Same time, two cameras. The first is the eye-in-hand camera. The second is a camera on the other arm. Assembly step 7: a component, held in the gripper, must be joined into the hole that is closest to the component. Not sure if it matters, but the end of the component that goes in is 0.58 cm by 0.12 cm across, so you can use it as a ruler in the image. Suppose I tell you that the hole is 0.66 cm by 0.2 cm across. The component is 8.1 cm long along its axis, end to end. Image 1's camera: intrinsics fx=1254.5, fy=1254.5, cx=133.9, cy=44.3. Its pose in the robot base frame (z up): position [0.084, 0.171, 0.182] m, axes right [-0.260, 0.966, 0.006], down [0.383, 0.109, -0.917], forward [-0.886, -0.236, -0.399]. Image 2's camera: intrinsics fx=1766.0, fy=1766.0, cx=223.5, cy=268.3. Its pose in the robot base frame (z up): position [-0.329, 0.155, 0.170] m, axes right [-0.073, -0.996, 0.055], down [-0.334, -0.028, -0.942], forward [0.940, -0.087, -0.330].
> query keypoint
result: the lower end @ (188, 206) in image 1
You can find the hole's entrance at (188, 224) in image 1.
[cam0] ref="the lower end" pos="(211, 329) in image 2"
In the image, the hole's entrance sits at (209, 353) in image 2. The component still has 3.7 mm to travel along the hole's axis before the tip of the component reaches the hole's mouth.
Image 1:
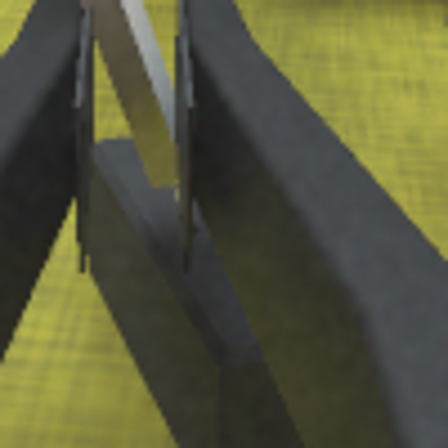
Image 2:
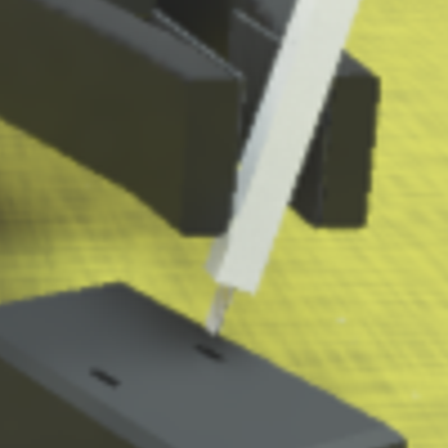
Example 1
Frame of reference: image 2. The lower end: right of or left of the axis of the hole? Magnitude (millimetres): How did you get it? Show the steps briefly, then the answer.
Lower end at (211, 329), hole at (209, 353)
Gap along the axis ≈ 3.7 mm
Pushed straight in, it lands at (210, 352)
Its miss has a component of 0.4 px right
Scale that way ≈ 6.82 px/mm
Offset = 0.4 / 6.82 = 0.1 mm
Answer: 0.1 mm right

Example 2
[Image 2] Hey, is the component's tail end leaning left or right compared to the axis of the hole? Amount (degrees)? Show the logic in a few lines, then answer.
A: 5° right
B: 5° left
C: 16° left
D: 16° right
Lower end at (211, 329)
30 mm back along its center line: (280, 135)
If it were straight, that would be at (222, 130)
The difference has a component of 58.2 px right
At about 7.04 px/mm, that's 58.2 / 7.04 = 8.3 mm
Its tail end leans asin(8.3 / 30) = 16° that way, so its lower end points left
Answer: D

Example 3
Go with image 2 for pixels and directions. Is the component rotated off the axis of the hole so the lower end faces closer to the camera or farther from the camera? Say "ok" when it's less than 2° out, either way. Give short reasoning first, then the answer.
If it were straight, the component would be seen about 69° from end-on
It's seen about 80° from end-on
Its tail end leans 80 - 69 = 11° farther from the camera, so its lower end points closer to the camera
Answer: closer
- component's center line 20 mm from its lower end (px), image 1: (150, 105)
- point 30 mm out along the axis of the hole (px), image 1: (193, 57)
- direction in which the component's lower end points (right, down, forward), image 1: [0.31, 0.84, 0.44]
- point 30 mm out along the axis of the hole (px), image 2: (221, 156)
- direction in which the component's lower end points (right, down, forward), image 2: [-0.33, 0.93, 0.15]
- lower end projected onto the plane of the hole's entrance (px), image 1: (187, 225)
